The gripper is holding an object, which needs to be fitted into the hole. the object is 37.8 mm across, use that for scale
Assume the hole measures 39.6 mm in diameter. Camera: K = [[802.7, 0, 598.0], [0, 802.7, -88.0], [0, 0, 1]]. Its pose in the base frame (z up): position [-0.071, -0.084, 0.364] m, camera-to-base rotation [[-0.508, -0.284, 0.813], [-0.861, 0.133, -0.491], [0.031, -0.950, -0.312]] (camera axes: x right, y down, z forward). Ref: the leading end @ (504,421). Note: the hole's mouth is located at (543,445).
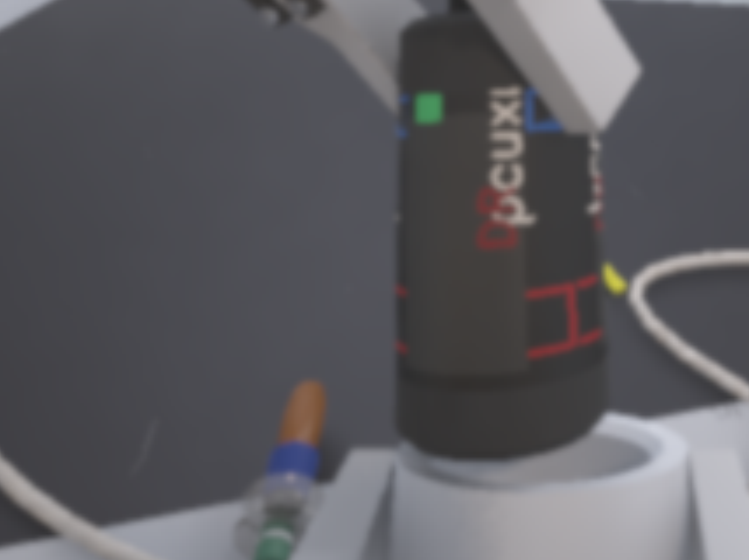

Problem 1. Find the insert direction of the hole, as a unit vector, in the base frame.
[-0.55, 0.29, -0.78]
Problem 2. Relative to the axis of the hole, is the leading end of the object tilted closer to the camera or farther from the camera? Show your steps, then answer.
If it were straight, the object would be seen about 78° from end-on
It's seen about 72° from end-on
Its rear end leans 78 - 72 = 6° closer to the camera, so its leading end points farther from the camera
Answer: Farther
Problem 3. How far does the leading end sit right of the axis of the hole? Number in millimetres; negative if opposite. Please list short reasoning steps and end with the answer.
Leading end at (504,421), hole at (543,445)
Gap along the axis ≈ 5.1 mm
Pushed straight in, it lands at (503,455)
Its miss has a component of 39.9 px left
Scale that way ≈ 5.65 px/mm
Offset = 39.9 / 5.65 = 7.1 mm
Answer: -7.1
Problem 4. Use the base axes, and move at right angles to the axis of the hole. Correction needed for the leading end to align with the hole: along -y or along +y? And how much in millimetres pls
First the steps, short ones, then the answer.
Move right ≈ 7.1 mm, along [-0.45, -0.89, -0.02]
Move farther from the camera ≈ 5.8 mm, along [0.70, -0.35, -0.62]
y: 7.1 × -0.89 + 5.8 × -0.35 = -8.3 mm
Answer: -y, 8.3 mm
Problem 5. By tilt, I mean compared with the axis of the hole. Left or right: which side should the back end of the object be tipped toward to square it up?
Right
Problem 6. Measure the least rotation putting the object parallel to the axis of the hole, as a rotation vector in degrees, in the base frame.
[5, 4, -2]
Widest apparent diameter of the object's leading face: 194 px
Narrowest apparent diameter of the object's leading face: 71 px
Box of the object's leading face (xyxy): [407, 388, 599, 462]
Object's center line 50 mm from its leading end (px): (499,128)
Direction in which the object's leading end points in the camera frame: [0.05, 0.97, -0.24]
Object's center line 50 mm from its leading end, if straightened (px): (514,128)
